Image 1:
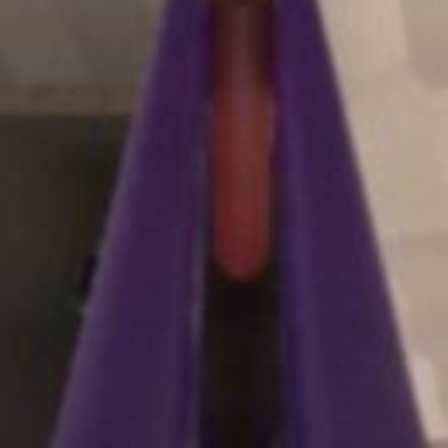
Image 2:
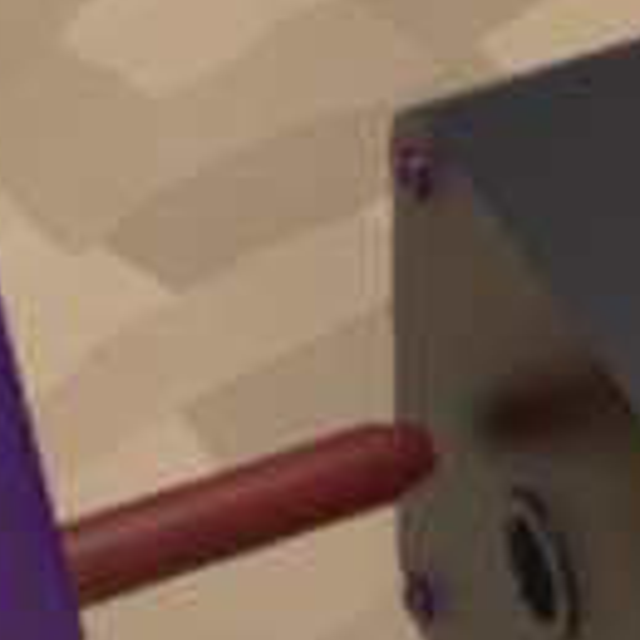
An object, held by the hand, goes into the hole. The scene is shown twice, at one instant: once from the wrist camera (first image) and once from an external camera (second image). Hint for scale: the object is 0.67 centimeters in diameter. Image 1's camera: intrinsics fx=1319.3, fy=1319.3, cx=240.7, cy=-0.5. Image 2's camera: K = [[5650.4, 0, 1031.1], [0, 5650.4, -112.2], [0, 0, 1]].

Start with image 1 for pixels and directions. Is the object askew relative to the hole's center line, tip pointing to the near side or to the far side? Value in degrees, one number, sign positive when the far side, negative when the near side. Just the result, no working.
0
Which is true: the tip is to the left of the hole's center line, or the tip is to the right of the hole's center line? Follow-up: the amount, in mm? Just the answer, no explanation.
Right, 15.6 mm
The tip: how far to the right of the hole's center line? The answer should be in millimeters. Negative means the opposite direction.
15.6
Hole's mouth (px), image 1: (113, 273)
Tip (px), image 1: (241, 266)
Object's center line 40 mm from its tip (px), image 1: (241, 31)
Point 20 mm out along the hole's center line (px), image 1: (102, 167)
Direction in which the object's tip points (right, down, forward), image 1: [0.00, 0.74, 0.68]
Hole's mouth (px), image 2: (530, 569)
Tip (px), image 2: (426, 447)
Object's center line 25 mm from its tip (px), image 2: (122, 549)
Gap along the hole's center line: 1.2 mm
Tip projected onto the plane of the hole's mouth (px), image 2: (441, 442)
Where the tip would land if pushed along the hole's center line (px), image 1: (241, 272)
